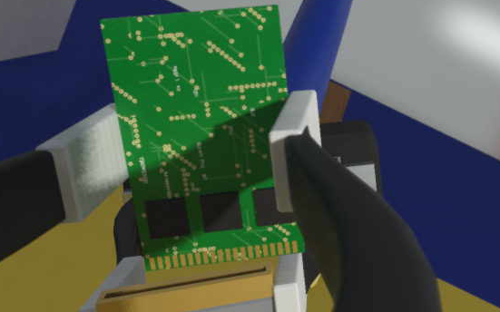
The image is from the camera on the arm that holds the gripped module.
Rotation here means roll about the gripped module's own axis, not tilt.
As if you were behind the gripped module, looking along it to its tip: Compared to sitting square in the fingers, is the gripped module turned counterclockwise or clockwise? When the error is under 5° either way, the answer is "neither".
counterclockwise
